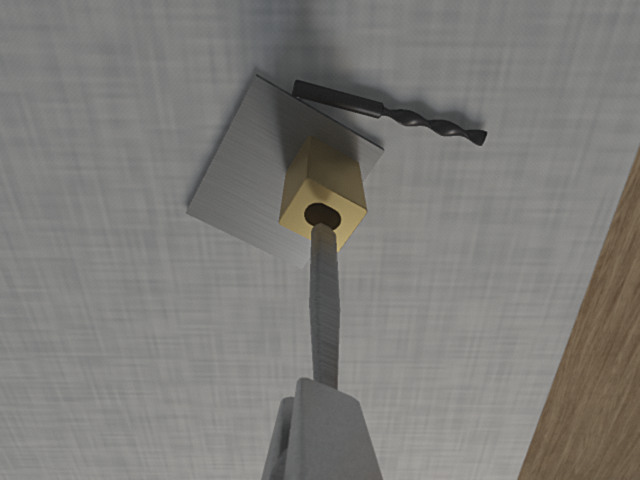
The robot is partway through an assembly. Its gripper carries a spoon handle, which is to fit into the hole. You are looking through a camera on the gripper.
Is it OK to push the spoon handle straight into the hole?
Yes. It's lined up and straight, so push it straight in.
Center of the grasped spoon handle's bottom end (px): [323, 228]
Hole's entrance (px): [322, 217]
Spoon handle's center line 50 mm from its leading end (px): [324, 313]
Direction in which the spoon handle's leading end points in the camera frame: [0.00, -0.52, 0.85]
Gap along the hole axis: 9 mm
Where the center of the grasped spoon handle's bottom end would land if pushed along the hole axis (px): [323, 216]
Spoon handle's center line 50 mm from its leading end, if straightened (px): [324, 313]
